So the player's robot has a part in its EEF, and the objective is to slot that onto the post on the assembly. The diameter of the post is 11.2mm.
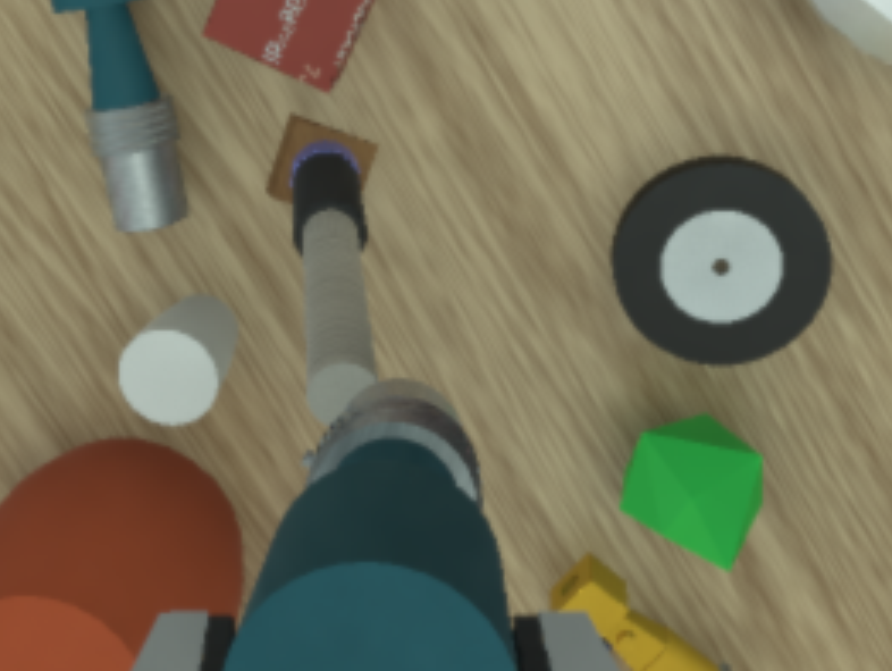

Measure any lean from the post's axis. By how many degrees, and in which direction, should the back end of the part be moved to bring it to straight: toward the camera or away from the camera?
16°, away from the camera

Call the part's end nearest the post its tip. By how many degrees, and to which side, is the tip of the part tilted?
5° to the right

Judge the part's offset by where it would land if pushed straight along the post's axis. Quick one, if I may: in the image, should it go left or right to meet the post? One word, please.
left

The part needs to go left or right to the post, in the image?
Left
